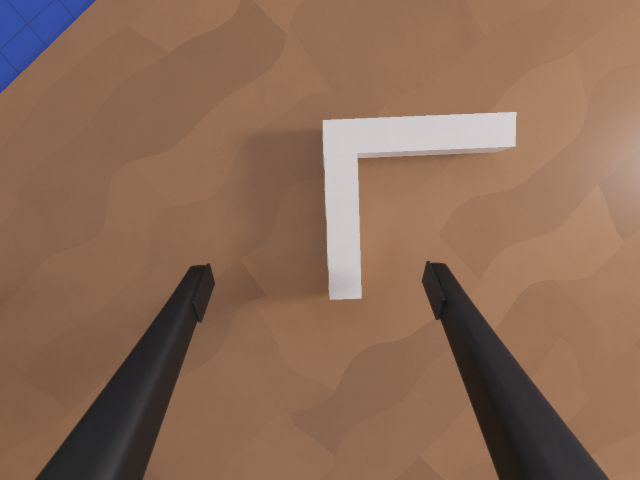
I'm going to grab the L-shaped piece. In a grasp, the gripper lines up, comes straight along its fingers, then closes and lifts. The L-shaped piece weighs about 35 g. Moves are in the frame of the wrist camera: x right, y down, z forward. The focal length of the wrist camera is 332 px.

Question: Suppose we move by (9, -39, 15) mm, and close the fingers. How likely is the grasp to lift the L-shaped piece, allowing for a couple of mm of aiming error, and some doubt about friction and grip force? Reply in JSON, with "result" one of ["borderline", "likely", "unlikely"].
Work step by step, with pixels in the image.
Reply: Open fingertips: (242, 183) and (432, 182)
Their height above the table: 14 mm
Way in: clear.
The fingers overlap it by 7 mm from their tips.
Width at the pads: 14 mm
Once gripped, the pads press on it head-on.
Weight: about 35 g
Center of mass: (381, 177)
The pads can hold that.
Answer: {"result": "likely"}

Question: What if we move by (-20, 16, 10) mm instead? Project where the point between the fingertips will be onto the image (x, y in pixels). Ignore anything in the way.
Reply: (272, 306)

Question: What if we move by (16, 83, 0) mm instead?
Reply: (358, 474)

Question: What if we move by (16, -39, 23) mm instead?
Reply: (353, 186)

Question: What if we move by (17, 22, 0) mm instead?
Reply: (360, 325)
